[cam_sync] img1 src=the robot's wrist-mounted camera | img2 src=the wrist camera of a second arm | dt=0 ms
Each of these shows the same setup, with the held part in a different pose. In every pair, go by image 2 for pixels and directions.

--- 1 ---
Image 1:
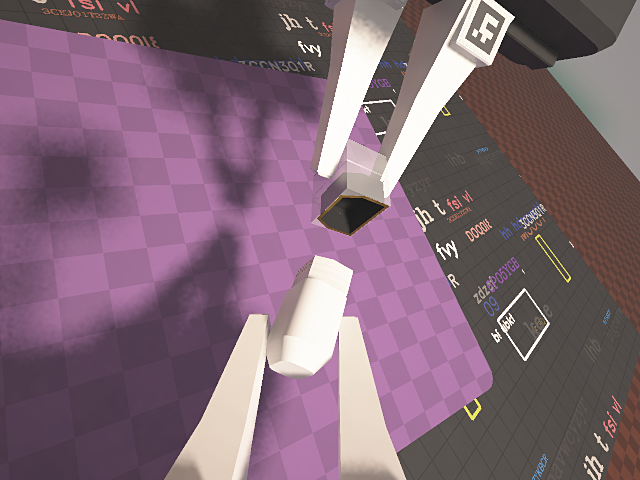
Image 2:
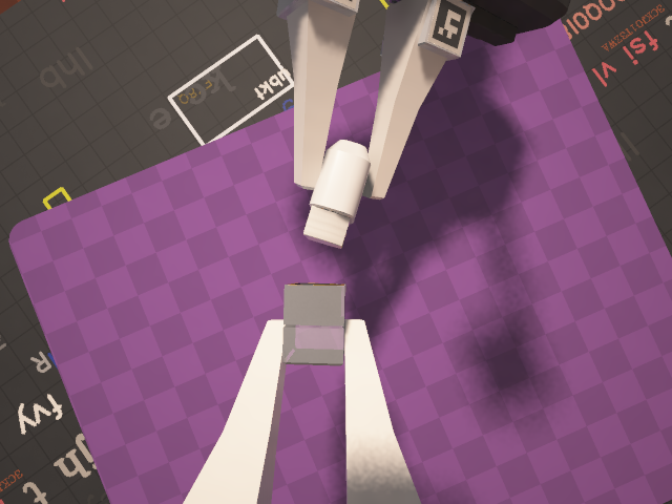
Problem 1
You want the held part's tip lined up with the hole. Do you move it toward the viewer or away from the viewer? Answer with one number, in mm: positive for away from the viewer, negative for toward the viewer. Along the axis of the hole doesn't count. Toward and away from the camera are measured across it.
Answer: -18.1
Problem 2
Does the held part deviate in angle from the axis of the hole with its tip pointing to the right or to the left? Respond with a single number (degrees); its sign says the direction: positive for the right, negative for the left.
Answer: -16
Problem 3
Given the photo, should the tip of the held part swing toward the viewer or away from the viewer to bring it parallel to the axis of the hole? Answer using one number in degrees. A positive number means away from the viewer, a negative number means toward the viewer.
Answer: -2
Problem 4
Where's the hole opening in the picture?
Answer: (318, 284)

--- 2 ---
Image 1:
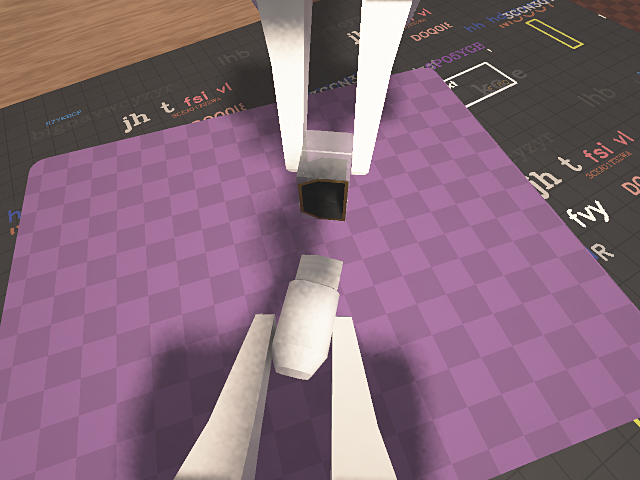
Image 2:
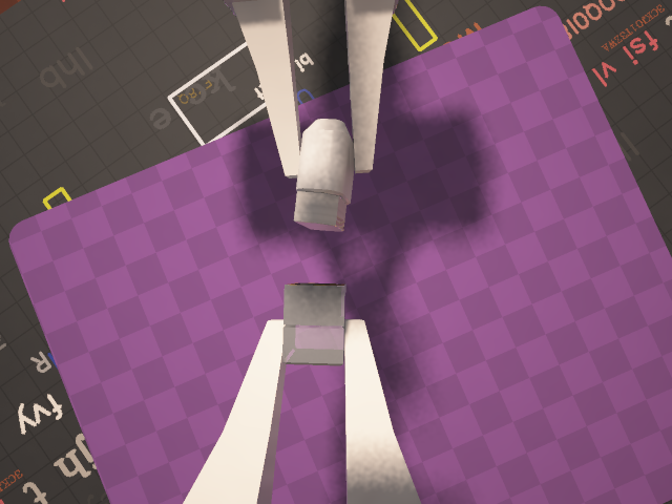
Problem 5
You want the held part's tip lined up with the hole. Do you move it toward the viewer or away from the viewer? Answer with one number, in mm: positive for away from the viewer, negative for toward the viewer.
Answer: -13.8
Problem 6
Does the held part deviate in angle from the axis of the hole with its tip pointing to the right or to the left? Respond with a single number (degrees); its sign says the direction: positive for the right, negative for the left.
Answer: -5
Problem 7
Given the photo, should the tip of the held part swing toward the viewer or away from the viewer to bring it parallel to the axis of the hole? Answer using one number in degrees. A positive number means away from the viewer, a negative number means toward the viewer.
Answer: -1
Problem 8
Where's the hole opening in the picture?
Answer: (318, 284)

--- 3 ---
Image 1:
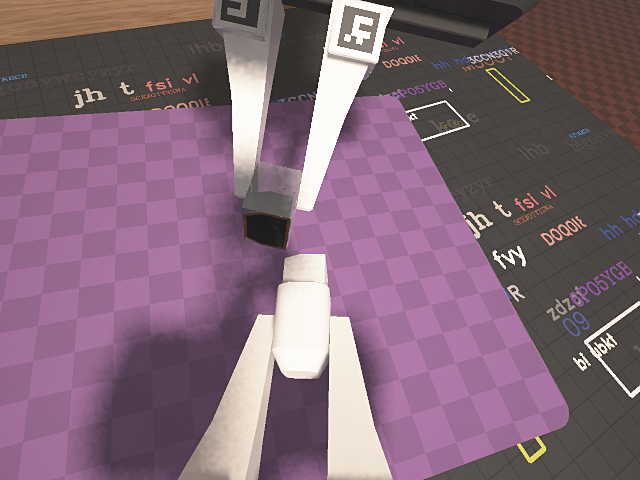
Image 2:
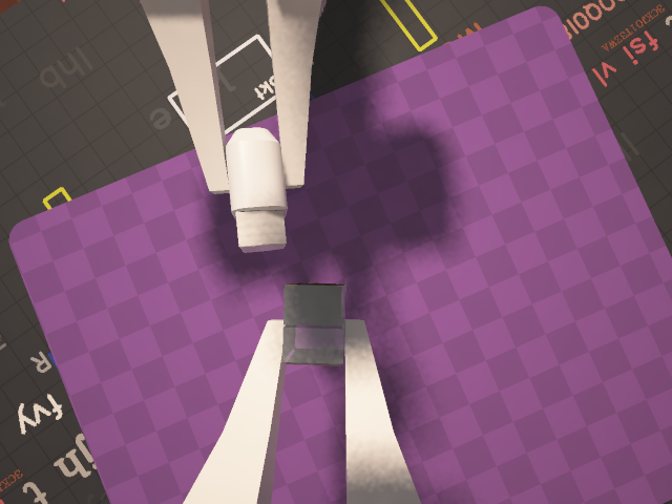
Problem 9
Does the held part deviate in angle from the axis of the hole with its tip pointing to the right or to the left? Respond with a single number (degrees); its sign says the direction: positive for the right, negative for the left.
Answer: +7
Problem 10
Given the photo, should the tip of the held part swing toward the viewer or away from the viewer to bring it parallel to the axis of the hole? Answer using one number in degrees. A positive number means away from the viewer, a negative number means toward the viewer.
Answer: +1
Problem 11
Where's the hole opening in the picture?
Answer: (318, 284)
